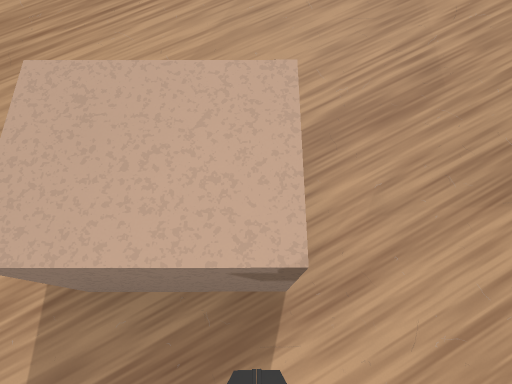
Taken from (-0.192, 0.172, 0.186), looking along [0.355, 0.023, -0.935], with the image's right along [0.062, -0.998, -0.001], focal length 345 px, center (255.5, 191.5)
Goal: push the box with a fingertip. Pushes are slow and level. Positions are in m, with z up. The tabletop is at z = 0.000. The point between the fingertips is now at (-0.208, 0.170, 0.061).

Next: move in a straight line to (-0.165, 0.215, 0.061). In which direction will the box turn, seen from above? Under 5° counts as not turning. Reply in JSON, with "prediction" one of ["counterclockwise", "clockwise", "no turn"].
{"prediction": "clockwise"}

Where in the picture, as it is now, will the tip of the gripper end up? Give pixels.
(141, 236)

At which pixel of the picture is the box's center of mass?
(176, 194)
